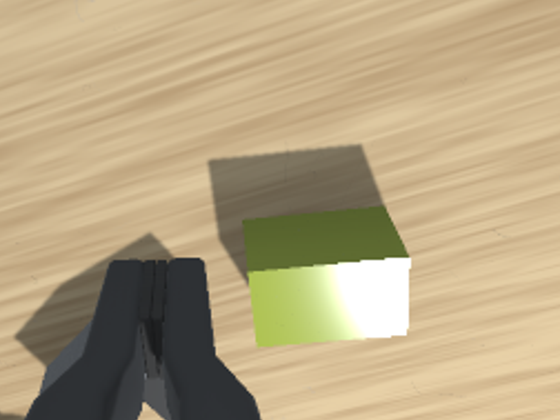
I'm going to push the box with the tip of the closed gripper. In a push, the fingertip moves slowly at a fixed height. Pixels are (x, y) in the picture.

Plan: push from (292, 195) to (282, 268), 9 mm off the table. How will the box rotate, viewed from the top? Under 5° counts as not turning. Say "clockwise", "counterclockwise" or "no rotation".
counterclockwise
